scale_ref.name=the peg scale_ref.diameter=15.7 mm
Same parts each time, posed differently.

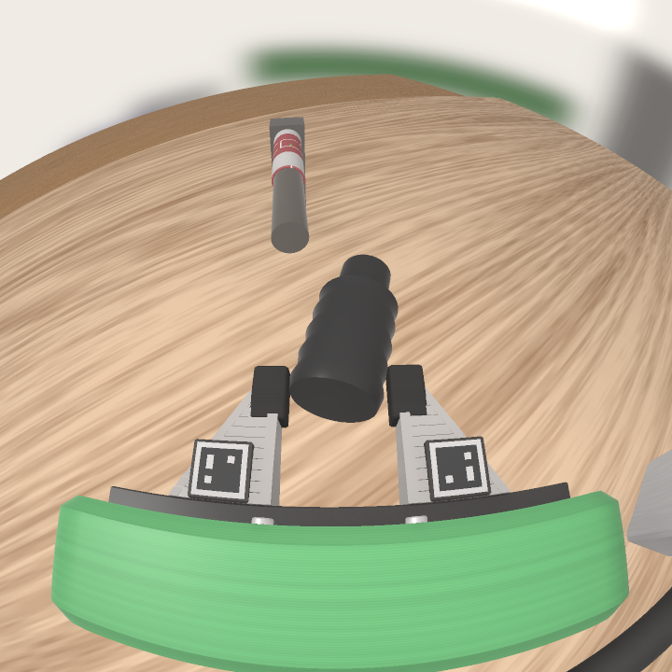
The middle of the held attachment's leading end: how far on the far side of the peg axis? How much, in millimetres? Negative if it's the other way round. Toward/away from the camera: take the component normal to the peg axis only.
15.4
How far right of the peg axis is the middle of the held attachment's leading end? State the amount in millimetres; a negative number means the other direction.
28.3
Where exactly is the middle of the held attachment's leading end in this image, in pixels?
(366, 273)
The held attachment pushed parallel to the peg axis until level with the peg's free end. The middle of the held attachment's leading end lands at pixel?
(361, 255)
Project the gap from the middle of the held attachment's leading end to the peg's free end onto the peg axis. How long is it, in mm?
12.3 mm

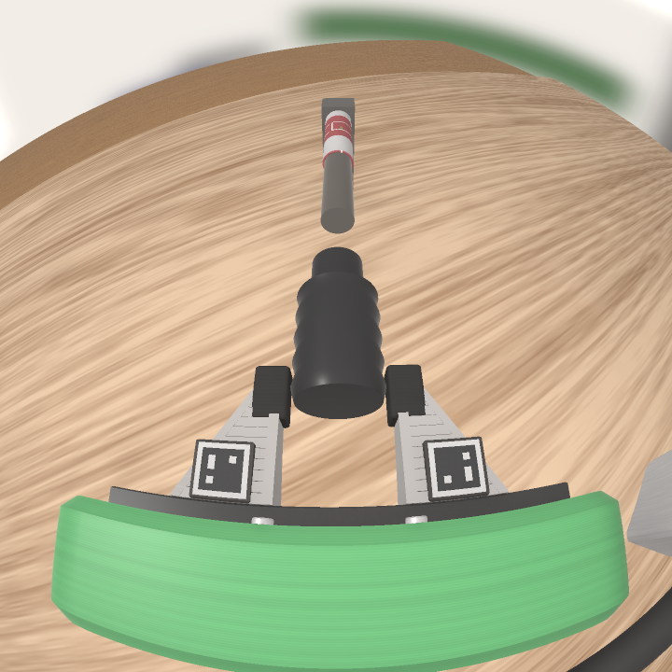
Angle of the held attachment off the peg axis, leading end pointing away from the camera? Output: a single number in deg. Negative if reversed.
1
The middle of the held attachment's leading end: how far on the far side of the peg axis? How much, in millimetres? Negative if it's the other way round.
0.0
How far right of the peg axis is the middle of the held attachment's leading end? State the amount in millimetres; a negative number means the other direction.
0.0
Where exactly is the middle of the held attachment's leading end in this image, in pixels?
(337, 265)
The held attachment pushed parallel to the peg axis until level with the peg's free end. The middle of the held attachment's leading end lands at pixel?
(337, 221)
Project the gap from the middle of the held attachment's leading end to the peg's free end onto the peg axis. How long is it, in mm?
28.8 mm

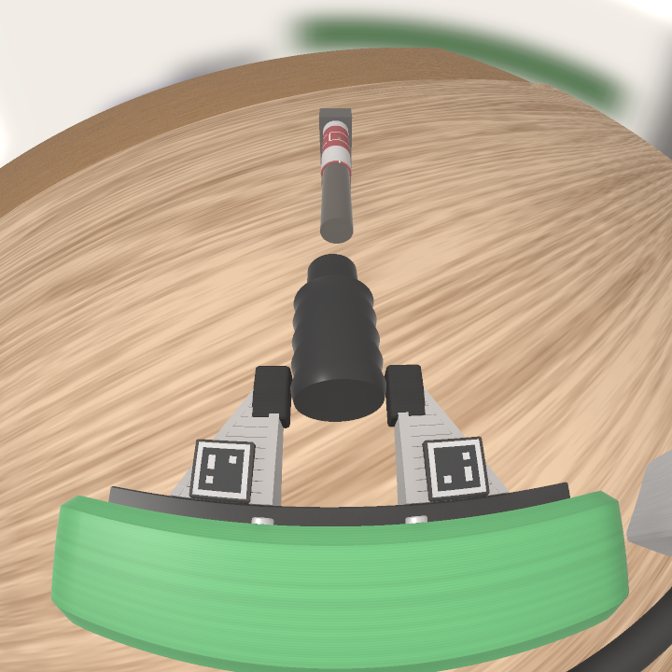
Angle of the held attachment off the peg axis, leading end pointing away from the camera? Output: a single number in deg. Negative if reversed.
5
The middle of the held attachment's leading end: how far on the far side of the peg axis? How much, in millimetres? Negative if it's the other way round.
-0.6
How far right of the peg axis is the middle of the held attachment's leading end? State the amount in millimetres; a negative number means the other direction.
-2.1
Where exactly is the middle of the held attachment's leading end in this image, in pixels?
(332, 272)
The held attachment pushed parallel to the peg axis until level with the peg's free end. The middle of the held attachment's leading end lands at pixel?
(332, 230)
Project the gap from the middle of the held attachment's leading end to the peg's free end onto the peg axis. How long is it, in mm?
28.1 mm

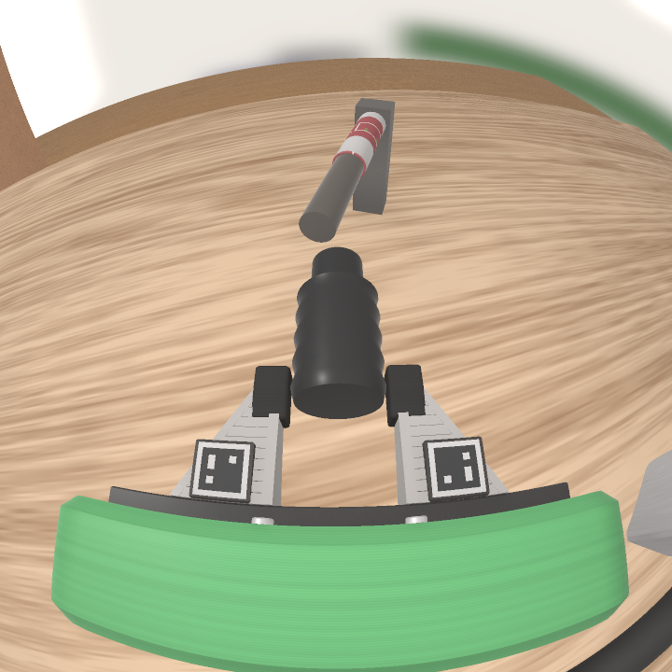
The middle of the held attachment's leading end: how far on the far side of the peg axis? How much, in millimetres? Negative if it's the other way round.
7.4
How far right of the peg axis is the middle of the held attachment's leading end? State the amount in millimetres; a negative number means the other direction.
13.6
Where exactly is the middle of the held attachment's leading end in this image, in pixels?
(337, 265)
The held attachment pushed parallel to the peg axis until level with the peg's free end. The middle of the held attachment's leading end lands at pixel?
(342, 252)
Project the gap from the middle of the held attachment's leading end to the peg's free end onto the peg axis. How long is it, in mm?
7.9 mm

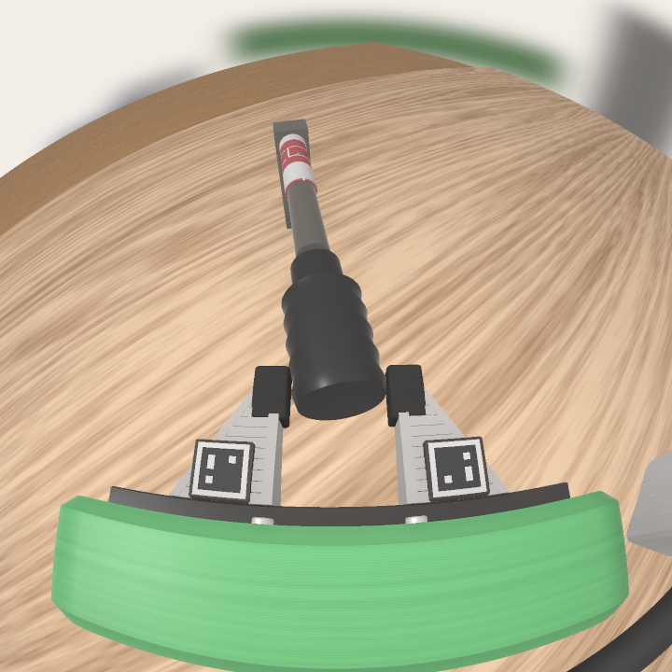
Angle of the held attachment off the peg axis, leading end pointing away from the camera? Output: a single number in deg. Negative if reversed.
0
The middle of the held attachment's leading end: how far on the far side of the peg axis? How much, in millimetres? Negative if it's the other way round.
-6.0
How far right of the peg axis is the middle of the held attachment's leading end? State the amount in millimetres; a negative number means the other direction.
-0.1
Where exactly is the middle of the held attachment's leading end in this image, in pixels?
(315, 267)
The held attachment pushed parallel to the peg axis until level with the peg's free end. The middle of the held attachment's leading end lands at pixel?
(311, 246)
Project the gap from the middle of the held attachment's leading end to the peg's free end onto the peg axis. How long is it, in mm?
12.9 mm

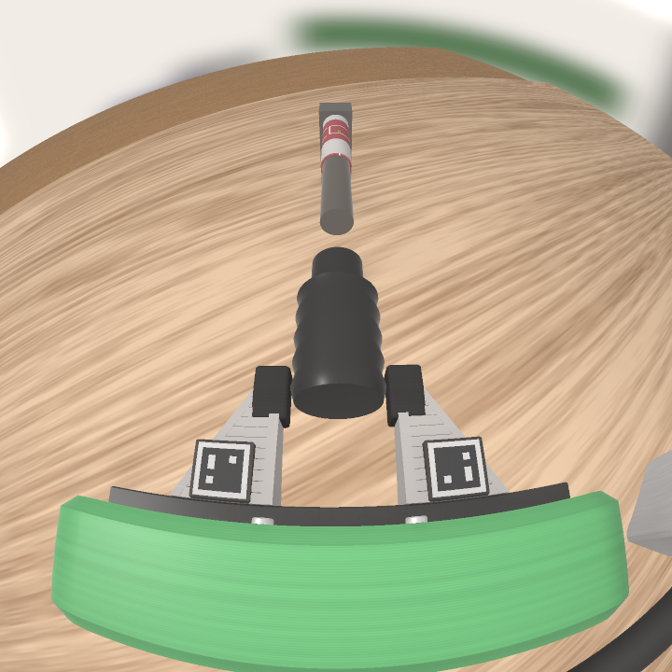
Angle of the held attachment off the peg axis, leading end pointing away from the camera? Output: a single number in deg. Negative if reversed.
0
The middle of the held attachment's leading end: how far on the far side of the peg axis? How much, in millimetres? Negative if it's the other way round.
0.0
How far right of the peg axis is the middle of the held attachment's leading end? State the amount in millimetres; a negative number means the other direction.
0.0
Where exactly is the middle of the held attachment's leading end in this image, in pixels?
(337, 265)
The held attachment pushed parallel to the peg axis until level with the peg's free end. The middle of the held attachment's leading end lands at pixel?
(336, 222)
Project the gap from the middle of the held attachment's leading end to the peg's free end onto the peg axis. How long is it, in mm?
28.6 mm

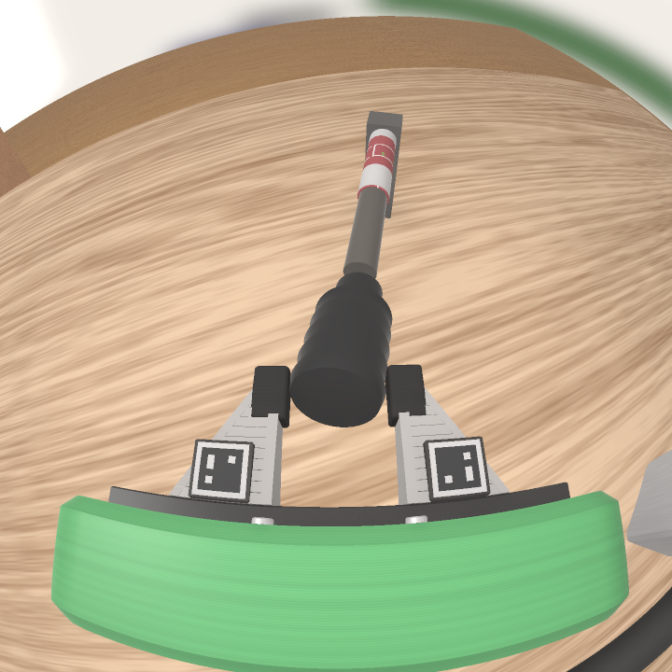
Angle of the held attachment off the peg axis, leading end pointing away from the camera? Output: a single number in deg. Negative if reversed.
22
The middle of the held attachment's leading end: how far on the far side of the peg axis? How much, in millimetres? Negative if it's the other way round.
-4.3
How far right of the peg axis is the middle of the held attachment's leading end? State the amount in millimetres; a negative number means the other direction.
1.1
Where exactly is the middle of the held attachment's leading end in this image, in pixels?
(358, 292)
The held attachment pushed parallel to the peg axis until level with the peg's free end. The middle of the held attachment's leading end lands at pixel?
(363, 267)
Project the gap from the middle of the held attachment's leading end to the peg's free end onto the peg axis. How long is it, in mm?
13.7 mm

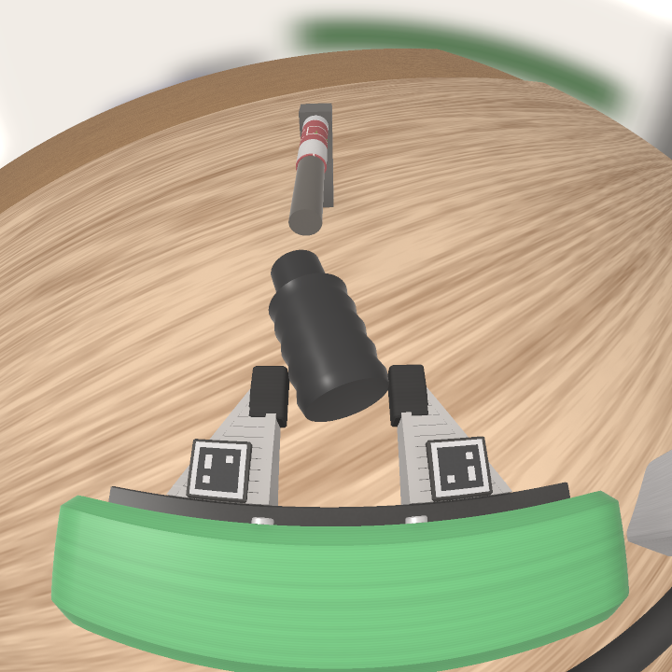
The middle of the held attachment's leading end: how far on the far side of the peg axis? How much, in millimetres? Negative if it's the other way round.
-0.2
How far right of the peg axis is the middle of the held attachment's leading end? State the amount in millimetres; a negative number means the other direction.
-2.3
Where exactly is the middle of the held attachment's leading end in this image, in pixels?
(295, 268)
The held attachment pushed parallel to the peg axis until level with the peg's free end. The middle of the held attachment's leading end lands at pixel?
(300, 222)
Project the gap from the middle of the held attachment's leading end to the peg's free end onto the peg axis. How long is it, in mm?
31.1 mm
